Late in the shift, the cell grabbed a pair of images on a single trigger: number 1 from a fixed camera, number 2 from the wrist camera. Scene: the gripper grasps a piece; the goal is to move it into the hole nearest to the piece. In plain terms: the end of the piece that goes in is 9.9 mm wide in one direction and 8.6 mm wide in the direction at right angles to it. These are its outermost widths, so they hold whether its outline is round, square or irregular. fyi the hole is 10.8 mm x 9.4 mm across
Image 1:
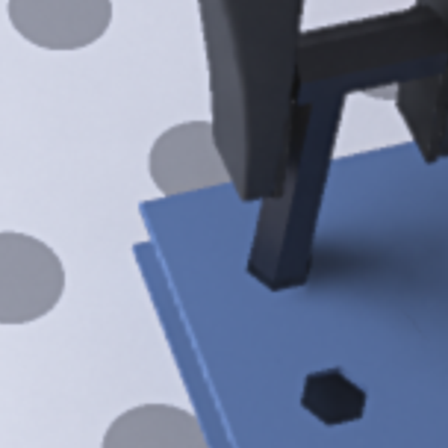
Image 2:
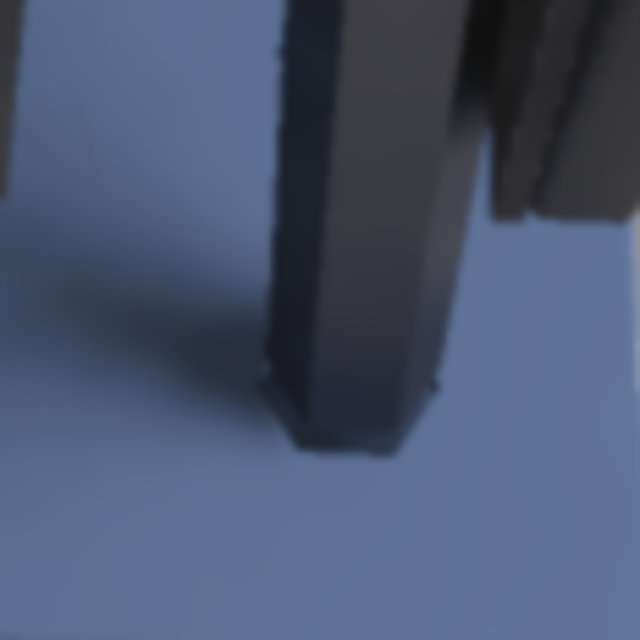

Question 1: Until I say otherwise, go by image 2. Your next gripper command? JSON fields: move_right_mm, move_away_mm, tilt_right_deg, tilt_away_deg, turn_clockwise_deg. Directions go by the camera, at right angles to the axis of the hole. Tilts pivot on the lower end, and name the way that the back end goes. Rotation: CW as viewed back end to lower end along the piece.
{"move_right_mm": -0.2, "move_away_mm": 0.1, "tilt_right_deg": 0, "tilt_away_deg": 0, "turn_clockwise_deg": 0}
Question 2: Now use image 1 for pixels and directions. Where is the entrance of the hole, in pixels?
[279, 263]
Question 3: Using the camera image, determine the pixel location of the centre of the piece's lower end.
[279, 256]
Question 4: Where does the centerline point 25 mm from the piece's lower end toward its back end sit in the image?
[300, 161]
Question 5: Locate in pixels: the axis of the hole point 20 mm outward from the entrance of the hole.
[295, 188]
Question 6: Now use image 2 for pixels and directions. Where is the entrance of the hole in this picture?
[347, 382]
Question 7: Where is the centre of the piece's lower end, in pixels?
[352, 369]
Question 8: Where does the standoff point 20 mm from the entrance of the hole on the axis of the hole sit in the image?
[374, 179]
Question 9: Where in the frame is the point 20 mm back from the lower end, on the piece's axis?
[377, 161]
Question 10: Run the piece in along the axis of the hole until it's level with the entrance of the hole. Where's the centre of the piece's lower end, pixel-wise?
[350, 384]
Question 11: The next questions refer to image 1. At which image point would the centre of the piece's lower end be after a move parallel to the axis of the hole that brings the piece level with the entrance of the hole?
[277, 263]
